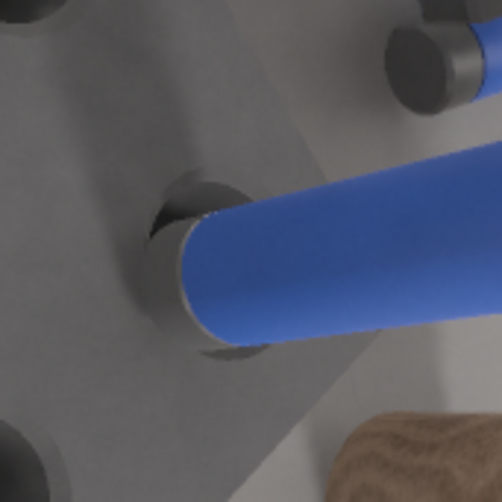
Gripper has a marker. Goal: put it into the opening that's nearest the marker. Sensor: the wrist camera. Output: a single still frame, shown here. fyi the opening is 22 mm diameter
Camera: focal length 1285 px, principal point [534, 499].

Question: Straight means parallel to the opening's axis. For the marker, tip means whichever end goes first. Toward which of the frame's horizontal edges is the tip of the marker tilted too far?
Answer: Toward the bottom edge
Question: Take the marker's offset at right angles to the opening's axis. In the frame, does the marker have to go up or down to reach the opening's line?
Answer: It has to go up in the frame.
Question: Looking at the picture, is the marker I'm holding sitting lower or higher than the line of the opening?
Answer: lower
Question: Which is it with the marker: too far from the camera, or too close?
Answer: Too close to the camera, 7 mm.
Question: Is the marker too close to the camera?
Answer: Yes.
